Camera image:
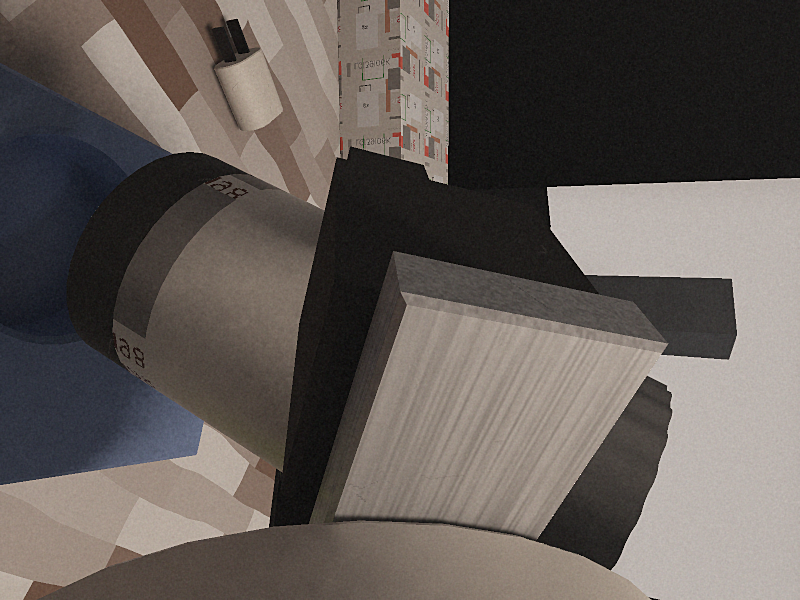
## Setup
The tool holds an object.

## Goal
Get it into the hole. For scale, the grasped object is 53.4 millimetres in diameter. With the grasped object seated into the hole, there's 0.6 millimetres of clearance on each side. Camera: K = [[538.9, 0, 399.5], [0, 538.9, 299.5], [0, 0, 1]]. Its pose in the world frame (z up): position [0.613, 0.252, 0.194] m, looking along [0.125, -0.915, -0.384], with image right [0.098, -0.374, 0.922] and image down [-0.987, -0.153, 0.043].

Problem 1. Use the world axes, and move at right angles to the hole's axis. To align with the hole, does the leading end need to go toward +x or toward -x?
+x
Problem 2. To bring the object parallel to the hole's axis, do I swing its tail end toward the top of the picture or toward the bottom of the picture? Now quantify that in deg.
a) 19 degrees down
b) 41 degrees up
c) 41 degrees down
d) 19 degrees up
d
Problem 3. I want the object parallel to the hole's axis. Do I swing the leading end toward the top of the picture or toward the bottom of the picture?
Down
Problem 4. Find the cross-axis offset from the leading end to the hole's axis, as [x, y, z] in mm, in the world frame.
[1.1, -1.1, 0.1]
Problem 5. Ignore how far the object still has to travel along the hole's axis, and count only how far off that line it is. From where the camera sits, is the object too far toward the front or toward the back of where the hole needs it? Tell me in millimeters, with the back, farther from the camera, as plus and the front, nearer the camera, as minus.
-1.2 mm
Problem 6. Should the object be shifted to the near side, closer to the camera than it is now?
No
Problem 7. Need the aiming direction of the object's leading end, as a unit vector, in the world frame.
[0.39, 0.15, -0.91]
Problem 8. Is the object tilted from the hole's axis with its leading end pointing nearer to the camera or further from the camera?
Nearer
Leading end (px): [163, 254]
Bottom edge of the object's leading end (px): [126, 344]
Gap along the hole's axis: 36.5 mm
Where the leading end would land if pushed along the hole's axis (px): [64, 241]
